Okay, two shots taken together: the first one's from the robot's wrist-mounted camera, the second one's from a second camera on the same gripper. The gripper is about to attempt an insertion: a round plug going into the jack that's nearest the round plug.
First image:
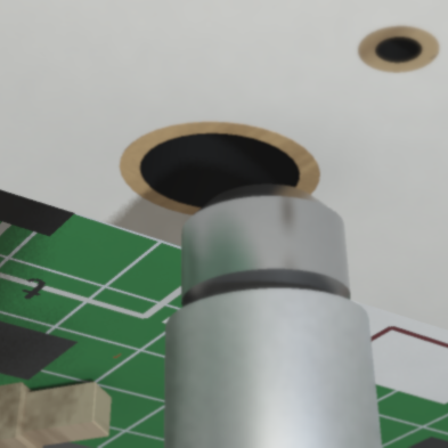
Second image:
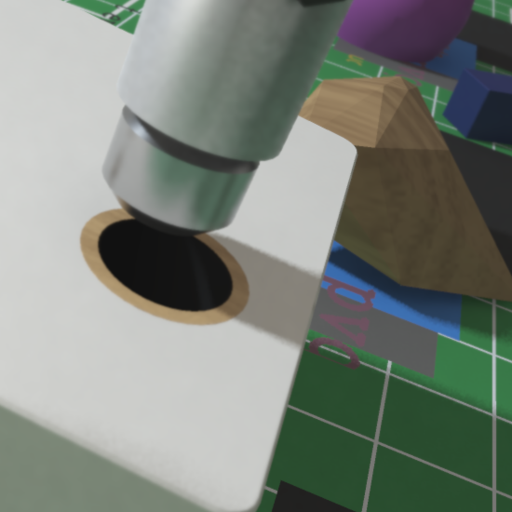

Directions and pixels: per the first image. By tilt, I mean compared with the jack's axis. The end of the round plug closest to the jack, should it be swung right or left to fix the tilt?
It should be swung right.
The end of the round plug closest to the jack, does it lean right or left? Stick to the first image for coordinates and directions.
It leans left.
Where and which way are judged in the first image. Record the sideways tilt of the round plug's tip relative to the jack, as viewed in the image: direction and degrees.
Left, 4°
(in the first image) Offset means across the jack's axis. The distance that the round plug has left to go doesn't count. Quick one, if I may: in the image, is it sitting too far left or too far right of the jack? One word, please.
right
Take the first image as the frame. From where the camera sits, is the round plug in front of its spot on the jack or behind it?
in front
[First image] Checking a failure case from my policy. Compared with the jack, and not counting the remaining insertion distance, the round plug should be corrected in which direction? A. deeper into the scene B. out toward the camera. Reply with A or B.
A
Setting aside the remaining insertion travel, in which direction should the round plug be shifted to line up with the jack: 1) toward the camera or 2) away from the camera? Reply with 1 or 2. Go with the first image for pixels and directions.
2
